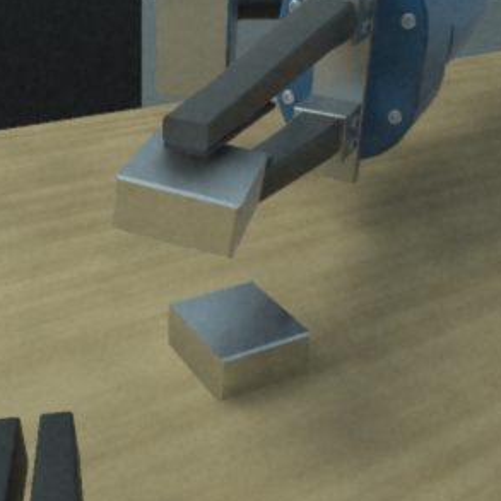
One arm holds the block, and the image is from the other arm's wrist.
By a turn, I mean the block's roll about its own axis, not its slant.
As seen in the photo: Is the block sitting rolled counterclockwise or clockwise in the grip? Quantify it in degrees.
Clockwise, 6°
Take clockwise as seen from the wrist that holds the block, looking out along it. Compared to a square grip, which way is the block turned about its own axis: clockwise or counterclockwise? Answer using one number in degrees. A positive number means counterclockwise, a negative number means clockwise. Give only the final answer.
6
